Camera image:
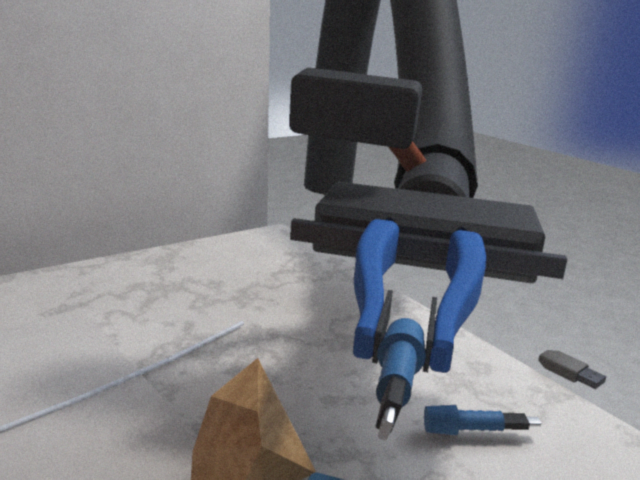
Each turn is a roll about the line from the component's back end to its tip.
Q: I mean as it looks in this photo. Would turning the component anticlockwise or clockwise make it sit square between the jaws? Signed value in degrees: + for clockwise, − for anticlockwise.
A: -13
